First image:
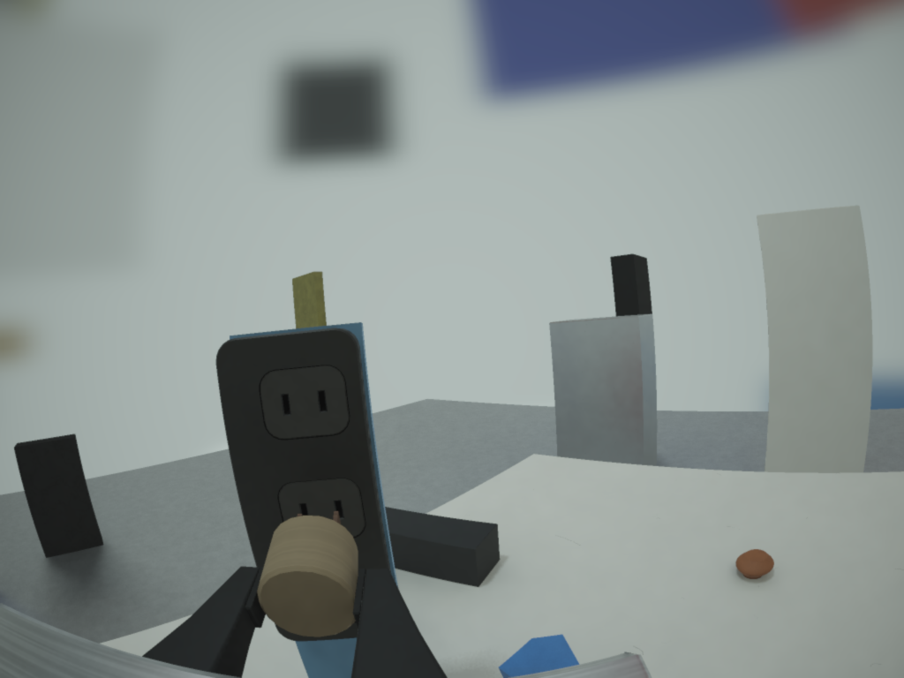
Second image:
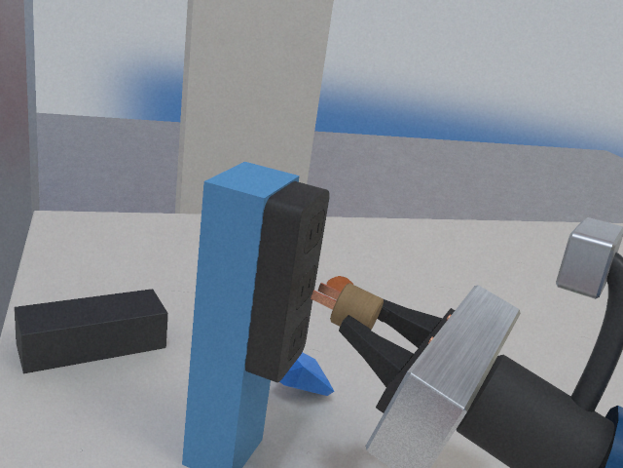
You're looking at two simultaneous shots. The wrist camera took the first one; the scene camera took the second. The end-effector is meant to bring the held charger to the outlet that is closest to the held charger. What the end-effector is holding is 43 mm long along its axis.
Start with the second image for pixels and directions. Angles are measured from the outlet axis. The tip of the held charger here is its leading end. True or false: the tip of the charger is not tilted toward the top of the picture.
False

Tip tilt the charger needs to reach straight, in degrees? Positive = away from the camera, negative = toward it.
+3°

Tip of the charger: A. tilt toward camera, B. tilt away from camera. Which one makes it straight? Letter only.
B
